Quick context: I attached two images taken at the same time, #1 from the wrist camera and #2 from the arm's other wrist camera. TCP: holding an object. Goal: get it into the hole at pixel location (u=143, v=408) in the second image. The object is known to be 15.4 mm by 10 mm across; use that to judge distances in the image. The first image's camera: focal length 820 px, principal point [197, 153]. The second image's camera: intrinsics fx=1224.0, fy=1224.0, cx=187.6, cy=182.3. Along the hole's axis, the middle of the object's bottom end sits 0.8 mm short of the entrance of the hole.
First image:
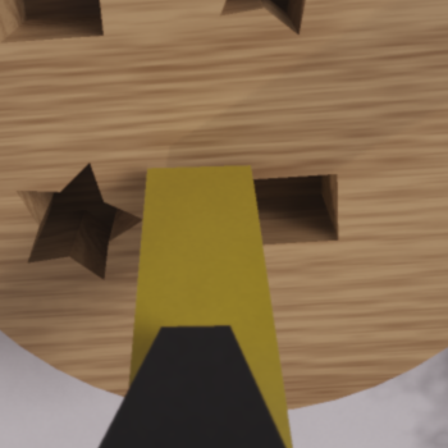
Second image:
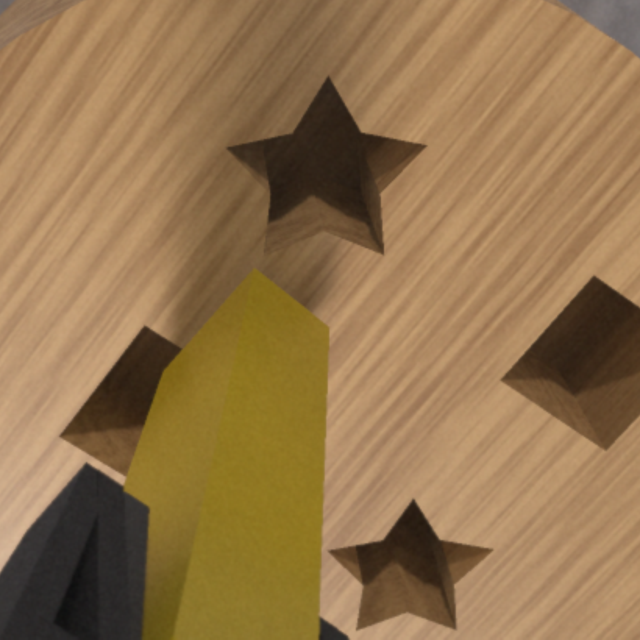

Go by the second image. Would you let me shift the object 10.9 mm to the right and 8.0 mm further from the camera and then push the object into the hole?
No. That move goes the wrong way. Swing the object's tail end 7 degrees to the right and 4 degrees further from the camera, pivoting on its tip. Twist it 3 degrees anticlockwise, as seen from its tail end. Move the object 10.9 mm to the left and 8.0 mm further from the camera. Then push it straight in.

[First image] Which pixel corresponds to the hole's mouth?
[284, 210]

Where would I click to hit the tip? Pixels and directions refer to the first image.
[199, 192]

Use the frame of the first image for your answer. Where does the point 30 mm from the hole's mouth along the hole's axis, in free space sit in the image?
[307, 310]

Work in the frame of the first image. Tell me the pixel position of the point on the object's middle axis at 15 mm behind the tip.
[201, 247]

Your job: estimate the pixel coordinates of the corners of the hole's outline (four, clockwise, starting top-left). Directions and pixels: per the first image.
[228, 180], [337, 173], [338, 240], [233, 246]

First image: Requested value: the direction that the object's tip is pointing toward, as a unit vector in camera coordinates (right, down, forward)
[-0.01, -0.46, 0.89]

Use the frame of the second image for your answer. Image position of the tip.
[246, 345]

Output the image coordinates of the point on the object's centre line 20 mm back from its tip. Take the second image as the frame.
[228, 432]

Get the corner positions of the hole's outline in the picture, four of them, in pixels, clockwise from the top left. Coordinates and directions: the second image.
[144, 324], [230, 379], [143, 487], [58, 436]

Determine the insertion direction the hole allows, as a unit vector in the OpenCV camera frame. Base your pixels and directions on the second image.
[0.01, -0.33, 0.94]

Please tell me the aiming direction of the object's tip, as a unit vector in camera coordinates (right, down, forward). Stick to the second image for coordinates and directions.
[0.12, -0.26, 0.96]

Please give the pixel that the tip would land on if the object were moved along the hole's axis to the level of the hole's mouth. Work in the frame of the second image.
[245, 342]

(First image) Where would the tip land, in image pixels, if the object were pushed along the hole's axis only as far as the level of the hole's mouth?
[199, 190]

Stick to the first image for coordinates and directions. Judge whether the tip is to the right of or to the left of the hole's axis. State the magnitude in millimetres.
12.6 mm left

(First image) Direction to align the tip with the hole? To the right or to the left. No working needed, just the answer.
Right
